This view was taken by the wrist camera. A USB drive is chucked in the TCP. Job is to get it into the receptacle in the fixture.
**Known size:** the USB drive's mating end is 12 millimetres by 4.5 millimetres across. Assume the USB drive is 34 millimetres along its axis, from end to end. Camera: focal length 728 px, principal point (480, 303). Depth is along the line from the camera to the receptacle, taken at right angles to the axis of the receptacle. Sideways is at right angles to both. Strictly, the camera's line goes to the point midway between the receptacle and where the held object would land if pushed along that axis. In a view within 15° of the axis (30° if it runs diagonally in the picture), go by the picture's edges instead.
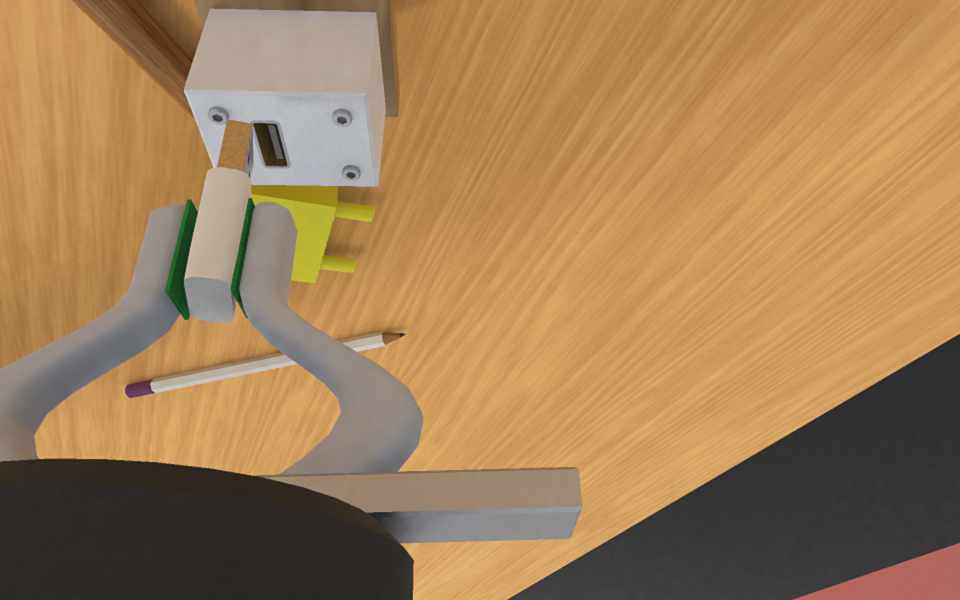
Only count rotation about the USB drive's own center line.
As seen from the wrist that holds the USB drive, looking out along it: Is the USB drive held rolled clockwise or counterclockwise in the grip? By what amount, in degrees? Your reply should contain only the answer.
15.1° clockwise
